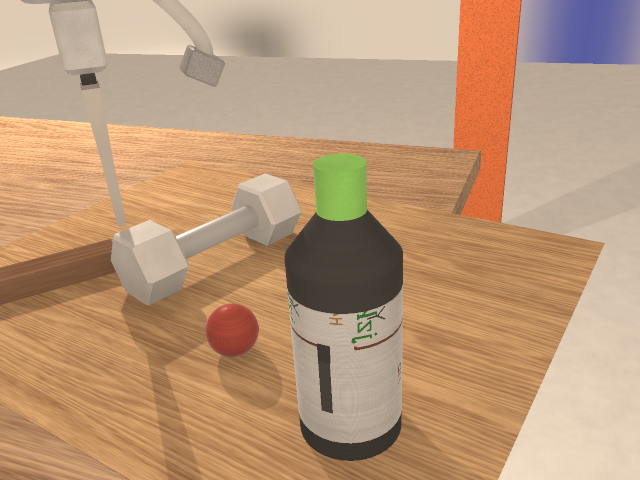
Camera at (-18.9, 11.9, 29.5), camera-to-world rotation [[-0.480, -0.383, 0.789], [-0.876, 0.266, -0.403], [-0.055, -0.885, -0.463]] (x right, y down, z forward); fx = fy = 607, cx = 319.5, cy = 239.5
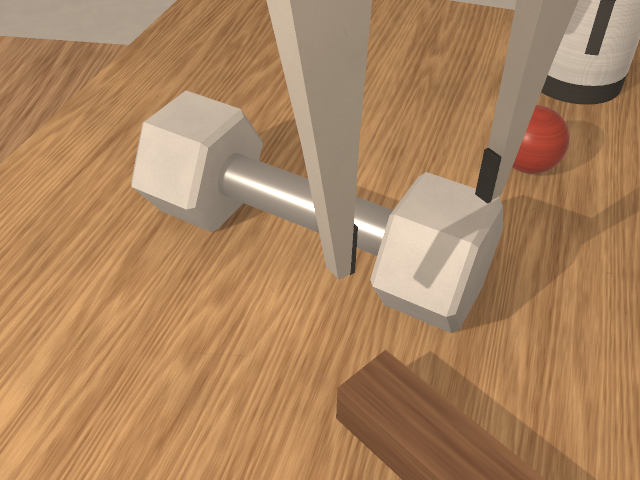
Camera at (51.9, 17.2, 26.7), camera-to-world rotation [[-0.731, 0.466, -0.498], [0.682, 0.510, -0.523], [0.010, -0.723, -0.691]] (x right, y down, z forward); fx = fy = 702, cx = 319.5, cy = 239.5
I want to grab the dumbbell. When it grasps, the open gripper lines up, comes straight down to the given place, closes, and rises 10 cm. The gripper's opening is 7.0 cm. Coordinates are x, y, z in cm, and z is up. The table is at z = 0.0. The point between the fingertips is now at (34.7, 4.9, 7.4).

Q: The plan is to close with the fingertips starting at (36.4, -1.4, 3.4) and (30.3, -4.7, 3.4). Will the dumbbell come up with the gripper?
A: No.
